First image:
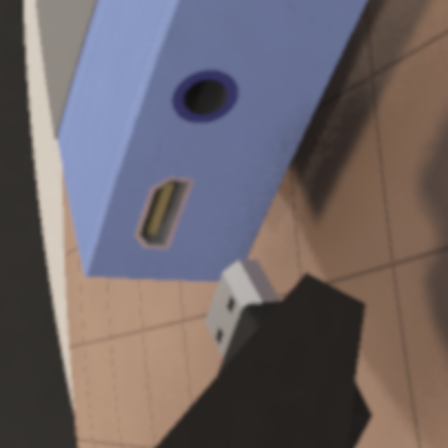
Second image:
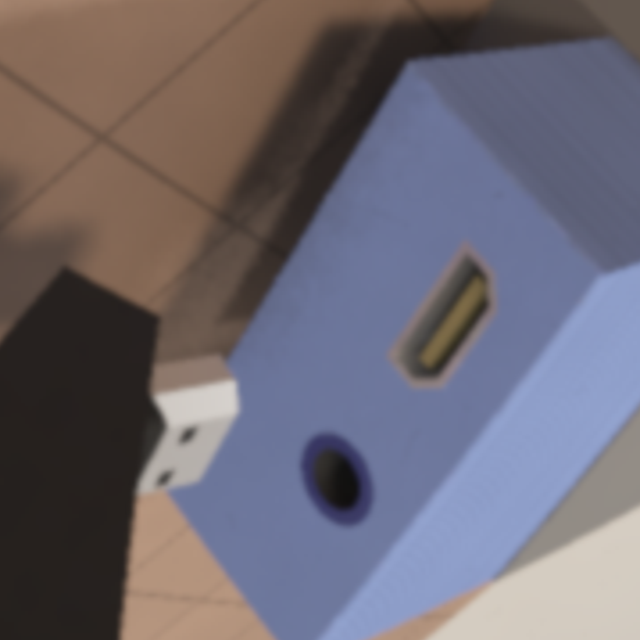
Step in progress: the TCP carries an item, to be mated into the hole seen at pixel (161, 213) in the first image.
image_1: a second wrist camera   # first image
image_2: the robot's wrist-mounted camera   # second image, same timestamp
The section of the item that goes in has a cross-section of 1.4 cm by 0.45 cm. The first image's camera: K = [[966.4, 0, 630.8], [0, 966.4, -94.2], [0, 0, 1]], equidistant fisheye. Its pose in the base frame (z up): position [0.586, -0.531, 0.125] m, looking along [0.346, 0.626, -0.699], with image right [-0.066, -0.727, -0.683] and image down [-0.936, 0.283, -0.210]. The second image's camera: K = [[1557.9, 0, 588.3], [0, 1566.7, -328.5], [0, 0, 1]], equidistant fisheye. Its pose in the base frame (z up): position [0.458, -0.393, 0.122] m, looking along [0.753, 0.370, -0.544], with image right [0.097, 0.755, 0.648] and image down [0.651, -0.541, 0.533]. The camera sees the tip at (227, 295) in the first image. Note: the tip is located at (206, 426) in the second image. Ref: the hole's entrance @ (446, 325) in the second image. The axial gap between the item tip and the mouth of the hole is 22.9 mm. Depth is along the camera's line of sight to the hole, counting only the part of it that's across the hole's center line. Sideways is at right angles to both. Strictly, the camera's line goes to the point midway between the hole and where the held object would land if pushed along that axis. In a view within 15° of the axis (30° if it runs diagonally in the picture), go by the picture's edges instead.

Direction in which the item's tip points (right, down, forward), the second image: [0.67, 0.12, 0.73]

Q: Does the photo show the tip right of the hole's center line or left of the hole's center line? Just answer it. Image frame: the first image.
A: Right

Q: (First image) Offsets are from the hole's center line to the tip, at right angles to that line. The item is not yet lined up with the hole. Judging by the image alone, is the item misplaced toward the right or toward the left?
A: Toward the right

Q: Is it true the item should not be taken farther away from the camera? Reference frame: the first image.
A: No

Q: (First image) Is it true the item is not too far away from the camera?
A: Yes
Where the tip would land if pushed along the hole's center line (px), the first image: (186, 175)
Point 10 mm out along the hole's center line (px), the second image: (369, 348)

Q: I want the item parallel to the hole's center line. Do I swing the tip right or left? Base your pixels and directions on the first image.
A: Right

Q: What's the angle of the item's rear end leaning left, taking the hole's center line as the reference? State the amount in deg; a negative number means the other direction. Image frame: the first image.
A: -7
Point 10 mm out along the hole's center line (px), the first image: (177, 263)
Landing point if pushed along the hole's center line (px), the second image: (394, 370)
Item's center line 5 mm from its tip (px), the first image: (242, 323)
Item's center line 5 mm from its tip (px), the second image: (155, 436)
